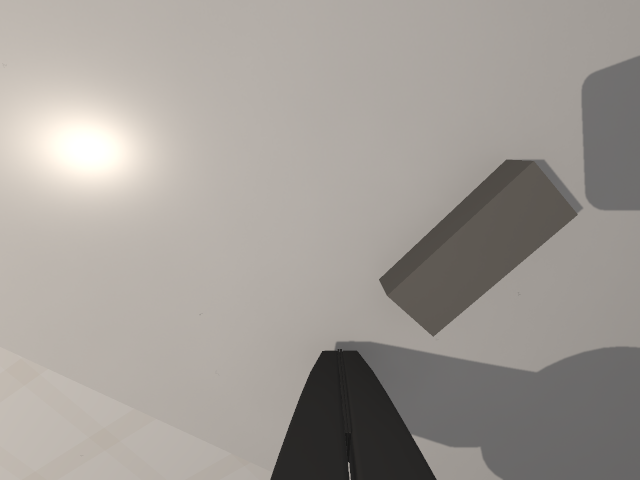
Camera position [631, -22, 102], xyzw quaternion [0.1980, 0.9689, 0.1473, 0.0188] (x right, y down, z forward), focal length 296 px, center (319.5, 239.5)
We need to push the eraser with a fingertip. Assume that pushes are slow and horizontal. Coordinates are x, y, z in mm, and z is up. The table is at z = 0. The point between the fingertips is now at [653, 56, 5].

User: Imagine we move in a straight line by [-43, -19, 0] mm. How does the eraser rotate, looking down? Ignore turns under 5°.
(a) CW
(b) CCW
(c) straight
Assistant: c

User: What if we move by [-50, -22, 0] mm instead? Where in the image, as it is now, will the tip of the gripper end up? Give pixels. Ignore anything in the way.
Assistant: [444, 269]

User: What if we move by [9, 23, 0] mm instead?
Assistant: [339, 412]
